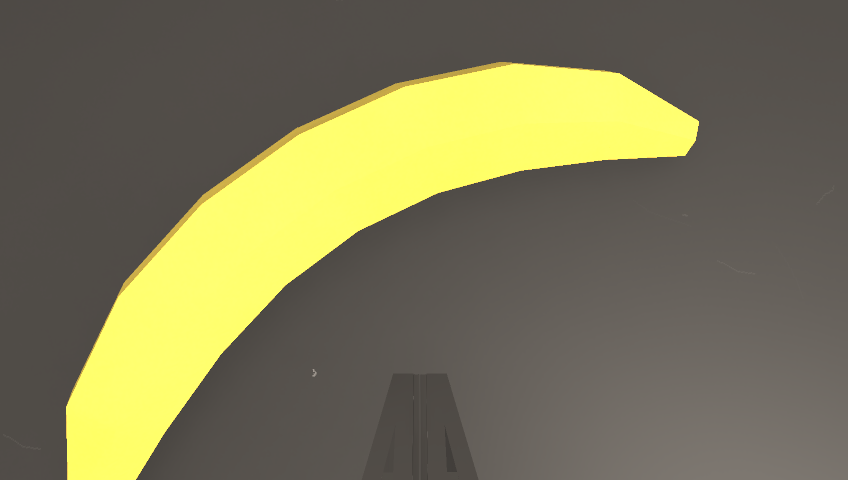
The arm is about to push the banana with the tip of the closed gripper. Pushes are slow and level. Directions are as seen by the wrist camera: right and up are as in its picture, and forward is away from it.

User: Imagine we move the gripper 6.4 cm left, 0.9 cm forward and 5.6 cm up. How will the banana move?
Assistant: It slides, and turns clockwise by about 40° (seen from above).
